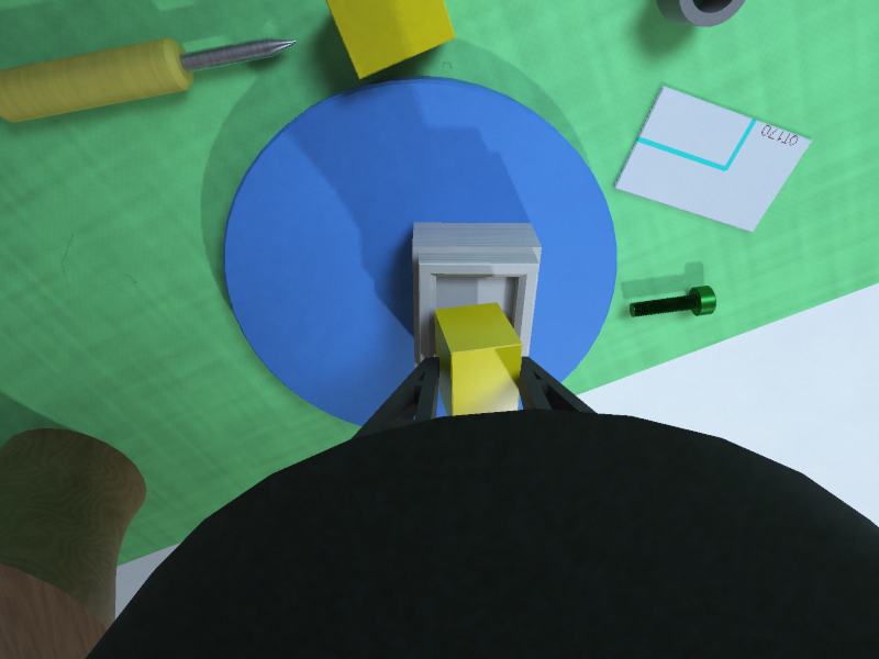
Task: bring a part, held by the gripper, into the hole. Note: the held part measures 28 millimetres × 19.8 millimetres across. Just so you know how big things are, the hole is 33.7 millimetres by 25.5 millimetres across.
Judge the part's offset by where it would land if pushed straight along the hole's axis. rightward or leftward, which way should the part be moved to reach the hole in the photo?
rightward

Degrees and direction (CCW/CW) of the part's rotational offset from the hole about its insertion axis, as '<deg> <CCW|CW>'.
2 CCW

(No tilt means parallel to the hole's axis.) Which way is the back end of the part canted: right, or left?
It's canted right.

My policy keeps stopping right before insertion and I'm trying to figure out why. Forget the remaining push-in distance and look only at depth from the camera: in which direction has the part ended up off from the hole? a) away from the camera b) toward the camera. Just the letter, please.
a

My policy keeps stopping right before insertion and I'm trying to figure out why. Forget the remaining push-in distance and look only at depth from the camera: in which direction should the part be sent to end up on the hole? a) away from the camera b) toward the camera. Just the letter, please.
b
